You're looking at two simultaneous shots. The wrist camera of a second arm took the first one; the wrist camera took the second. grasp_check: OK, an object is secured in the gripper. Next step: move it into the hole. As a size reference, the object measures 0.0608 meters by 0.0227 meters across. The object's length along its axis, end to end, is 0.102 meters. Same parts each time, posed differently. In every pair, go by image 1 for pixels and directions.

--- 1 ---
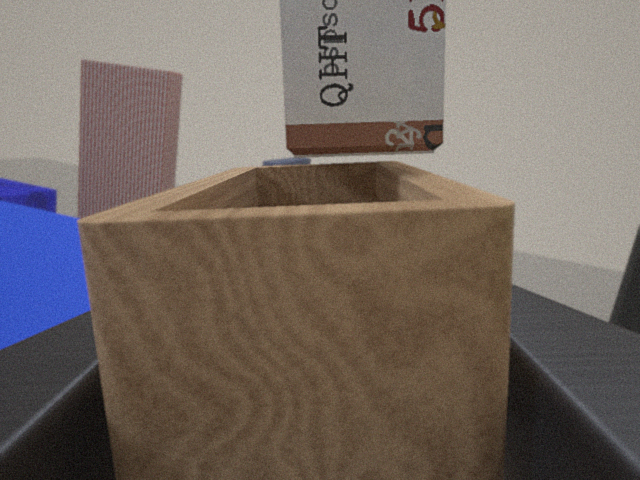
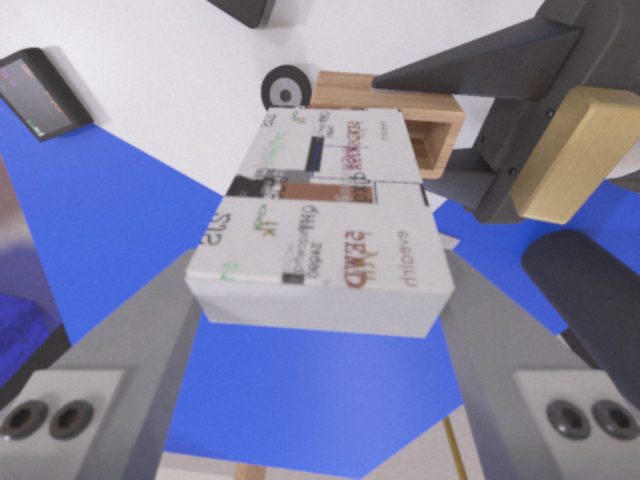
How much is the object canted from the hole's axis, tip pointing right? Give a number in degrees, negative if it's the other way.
-1
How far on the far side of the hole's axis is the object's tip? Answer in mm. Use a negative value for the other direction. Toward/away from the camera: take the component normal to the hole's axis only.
24.8
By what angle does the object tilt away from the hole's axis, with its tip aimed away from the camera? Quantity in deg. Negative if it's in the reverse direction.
0
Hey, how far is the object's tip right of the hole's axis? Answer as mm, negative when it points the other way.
6.9
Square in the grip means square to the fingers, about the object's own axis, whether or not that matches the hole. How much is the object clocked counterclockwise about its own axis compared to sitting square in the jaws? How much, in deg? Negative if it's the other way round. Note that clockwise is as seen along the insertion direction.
0
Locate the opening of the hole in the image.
(309, 177)

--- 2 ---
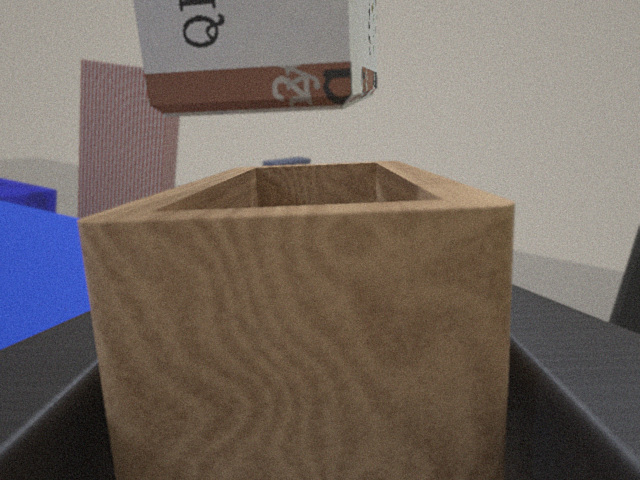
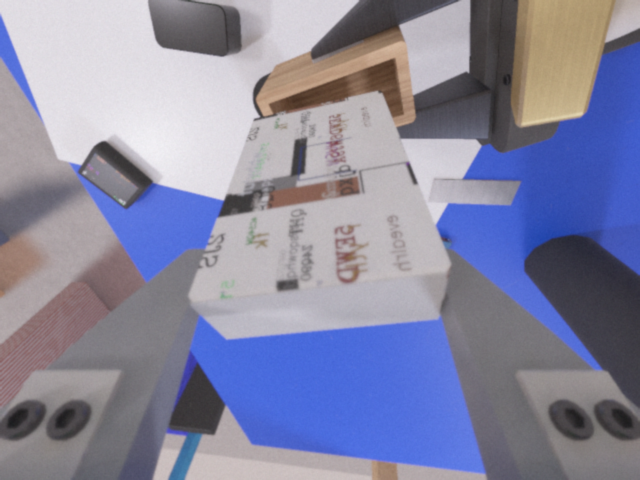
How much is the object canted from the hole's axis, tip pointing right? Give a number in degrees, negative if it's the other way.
1
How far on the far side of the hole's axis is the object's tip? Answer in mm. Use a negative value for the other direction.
7.7
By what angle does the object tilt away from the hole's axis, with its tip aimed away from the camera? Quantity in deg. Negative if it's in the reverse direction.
6
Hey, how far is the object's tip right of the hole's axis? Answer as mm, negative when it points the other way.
-0.8
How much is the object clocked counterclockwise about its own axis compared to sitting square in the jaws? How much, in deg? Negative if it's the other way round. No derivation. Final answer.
12
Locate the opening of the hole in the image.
(309, 177)

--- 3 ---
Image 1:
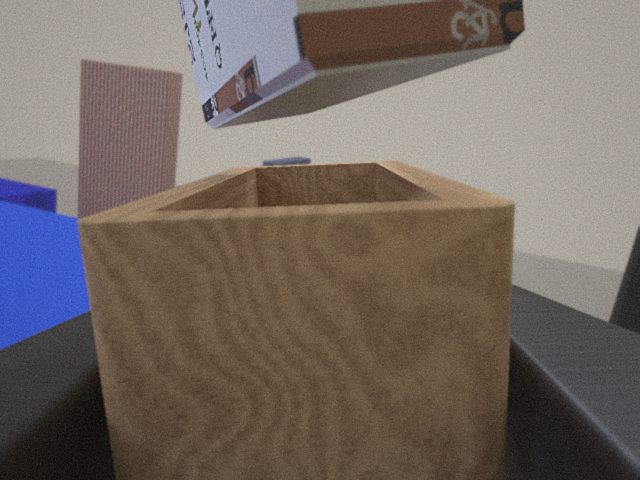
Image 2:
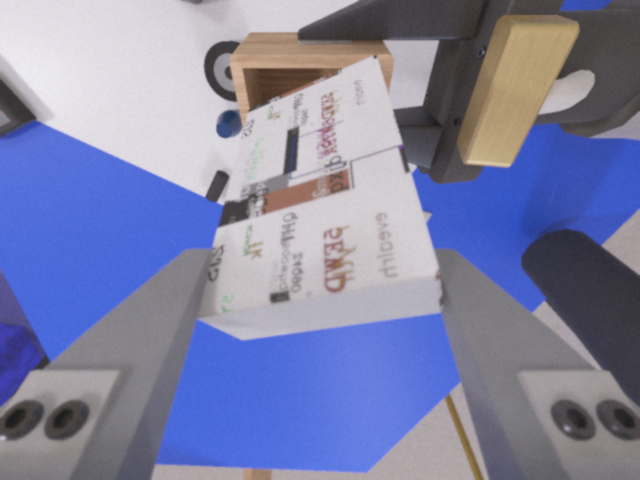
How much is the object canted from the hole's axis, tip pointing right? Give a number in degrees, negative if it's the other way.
8
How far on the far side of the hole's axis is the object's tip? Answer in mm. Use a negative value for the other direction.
-2.7
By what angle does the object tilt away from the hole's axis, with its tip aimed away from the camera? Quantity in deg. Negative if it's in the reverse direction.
0
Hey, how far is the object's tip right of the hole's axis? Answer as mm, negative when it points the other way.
0.8
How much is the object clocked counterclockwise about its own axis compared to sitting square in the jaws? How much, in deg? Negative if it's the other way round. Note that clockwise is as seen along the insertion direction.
22
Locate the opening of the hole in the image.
(309, 177)

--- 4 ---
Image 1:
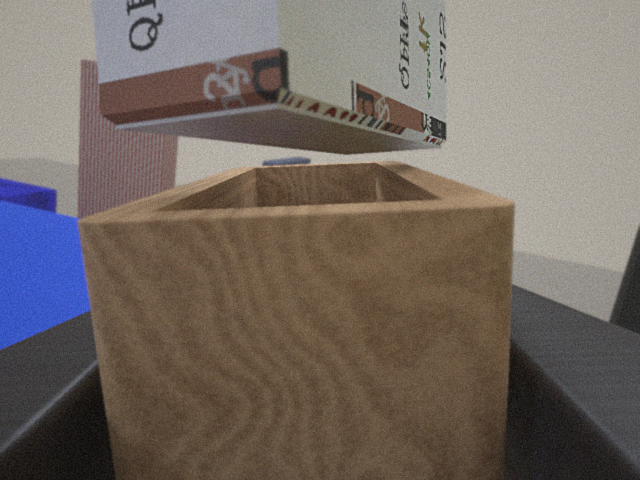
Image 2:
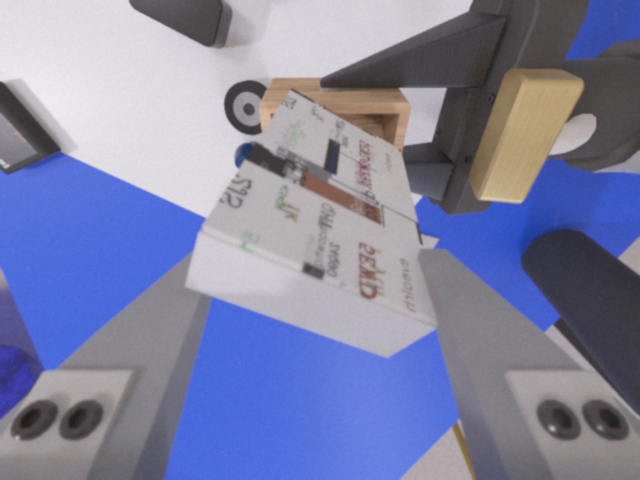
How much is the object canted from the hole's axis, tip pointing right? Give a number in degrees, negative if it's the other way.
0
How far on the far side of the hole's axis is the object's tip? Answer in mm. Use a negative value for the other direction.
-1.7
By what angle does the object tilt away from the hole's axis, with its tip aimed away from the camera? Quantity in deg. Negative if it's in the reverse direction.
-6
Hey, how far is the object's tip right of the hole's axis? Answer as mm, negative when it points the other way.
2.6
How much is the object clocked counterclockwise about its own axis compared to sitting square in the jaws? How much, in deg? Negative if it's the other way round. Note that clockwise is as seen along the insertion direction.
-26
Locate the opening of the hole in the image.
(309, 177)
